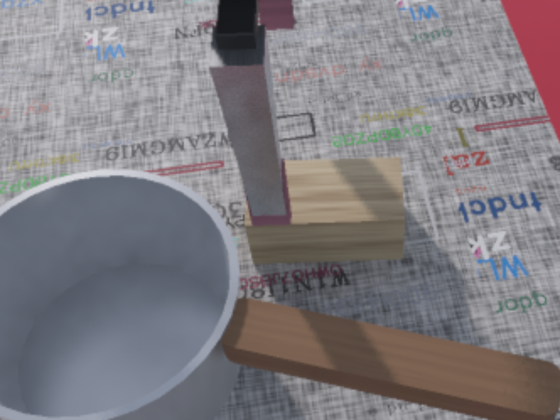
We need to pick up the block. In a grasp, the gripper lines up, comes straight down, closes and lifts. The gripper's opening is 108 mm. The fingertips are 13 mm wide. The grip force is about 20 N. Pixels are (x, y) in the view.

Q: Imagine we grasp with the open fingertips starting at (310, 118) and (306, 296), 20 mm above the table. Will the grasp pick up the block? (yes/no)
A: yes
